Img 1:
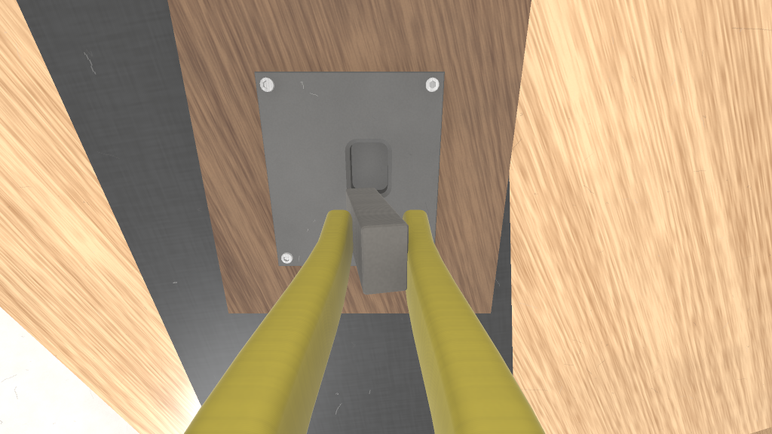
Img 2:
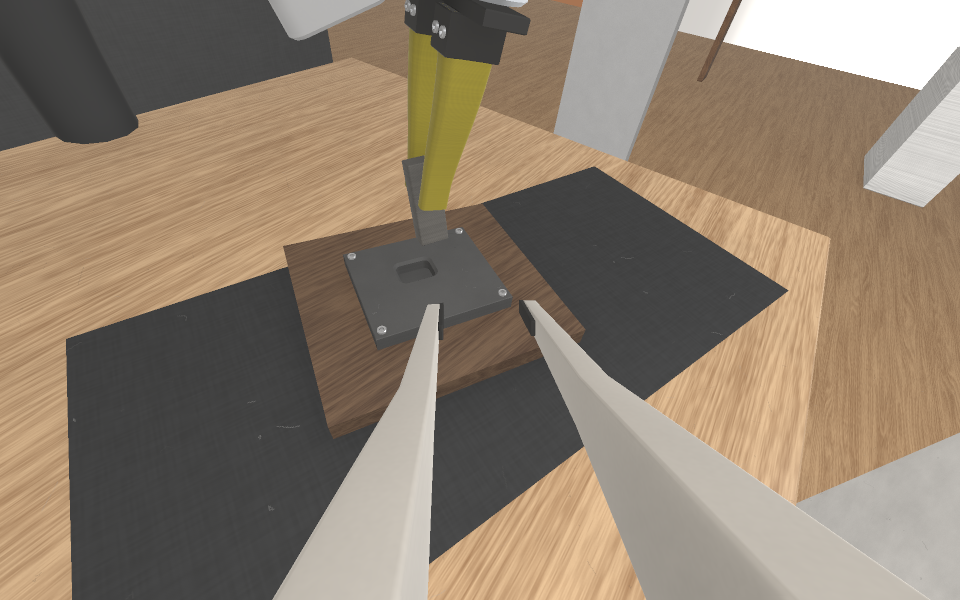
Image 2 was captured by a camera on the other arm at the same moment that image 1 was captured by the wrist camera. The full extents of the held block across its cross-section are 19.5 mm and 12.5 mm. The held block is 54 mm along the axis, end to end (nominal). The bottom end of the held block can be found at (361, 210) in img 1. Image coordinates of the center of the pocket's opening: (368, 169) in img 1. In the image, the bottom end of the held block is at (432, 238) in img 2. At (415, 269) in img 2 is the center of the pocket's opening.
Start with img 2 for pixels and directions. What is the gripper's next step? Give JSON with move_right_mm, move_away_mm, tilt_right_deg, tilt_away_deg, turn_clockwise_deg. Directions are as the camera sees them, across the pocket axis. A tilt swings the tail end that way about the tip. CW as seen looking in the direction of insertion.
{"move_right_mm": -12.4, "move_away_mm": -2.2, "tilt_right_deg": 7, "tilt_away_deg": -9, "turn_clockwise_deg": 0}
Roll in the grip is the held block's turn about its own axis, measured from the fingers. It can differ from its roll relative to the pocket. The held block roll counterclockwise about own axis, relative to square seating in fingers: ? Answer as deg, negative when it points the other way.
0.4
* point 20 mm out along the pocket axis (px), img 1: (366, 178)
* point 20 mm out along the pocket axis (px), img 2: (414, 248)
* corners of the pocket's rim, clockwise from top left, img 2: (394, 265), (427, 257), (436, 273), (402, 282)
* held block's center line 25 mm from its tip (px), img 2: (426, 204)
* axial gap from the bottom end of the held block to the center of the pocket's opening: 27 mm
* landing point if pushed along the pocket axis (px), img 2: (432, 267)
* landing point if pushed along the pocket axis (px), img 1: (365, 193)
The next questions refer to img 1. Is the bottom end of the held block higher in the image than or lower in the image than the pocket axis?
lower
